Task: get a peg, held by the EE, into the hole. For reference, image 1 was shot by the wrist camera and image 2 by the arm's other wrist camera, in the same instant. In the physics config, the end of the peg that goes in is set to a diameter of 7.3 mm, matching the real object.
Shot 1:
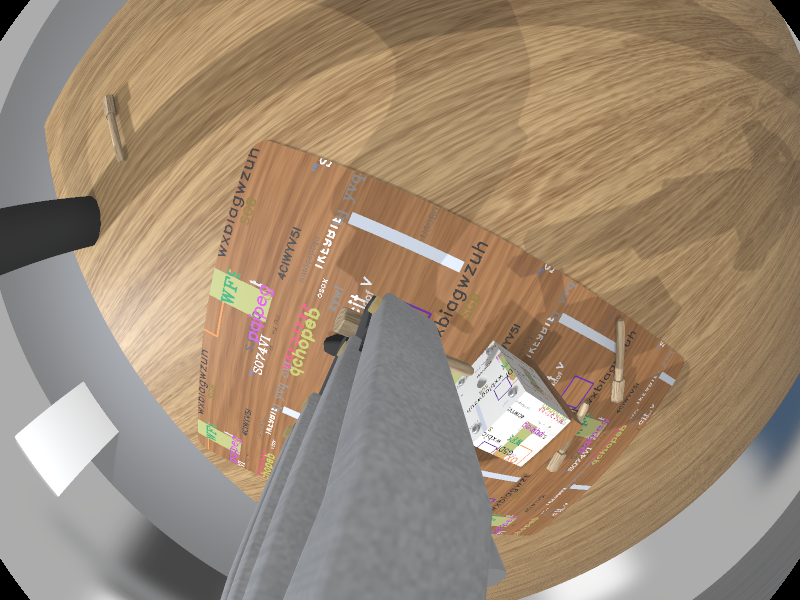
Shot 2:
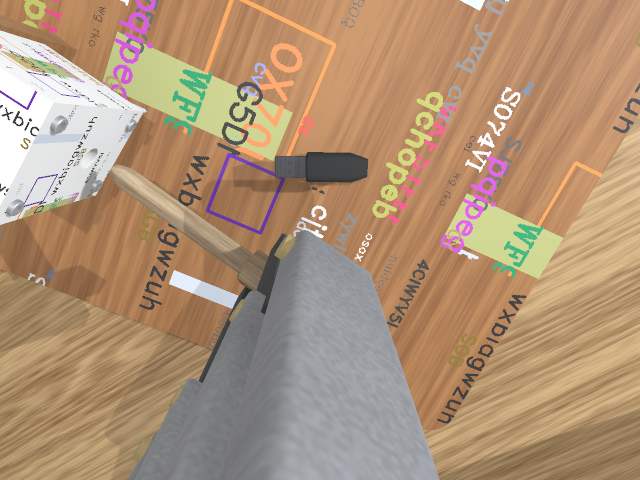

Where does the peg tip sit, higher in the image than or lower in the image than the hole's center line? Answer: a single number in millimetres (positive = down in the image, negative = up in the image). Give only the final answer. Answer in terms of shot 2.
-1.3

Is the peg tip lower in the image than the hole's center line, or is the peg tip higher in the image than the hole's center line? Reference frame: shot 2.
higher

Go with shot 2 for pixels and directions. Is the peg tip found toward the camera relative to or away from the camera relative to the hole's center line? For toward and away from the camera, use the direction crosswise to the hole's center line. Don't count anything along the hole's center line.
away

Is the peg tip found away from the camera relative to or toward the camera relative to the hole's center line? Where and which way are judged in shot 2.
away

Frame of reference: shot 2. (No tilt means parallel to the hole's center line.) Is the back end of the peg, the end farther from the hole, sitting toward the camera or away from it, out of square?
Toward the camera

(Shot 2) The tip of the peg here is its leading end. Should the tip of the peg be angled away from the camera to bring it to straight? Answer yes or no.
no
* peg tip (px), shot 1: (470,371)
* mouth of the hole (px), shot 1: (482,381)
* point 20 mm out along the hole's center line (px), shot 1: (453,363)
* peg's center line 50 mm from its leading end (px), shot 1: (393,341)
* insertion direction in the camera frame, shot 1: [0.82, 0.55, 0.16]
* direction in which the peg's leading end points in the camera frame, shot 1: [0.82, 0.40, 0.42]
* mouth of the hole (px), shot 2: (89,158)
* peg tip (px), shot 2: (115,170)
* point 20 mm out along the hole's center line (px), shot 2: (146,195)
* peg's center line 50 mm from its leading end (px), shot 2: (238,258)
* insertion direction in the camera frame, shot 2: [-0.82, -0.55, -0.16]
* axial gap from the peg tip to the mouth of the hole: 7.1 mm
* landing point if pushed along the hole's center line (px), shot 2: (95,157)
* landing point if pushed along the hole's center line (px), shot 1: (480,377)

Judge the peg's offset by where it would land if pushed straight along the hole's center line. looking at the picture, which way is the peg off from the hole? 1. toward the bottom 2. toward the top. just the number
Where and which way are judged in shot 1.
2

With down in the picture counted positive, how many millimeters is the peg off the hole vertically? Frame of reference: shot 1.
-1.3 mm

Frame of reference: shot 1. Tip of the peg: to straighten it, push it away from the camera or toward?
Toward

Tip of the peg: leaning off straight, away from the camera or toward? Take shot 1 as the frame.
Away
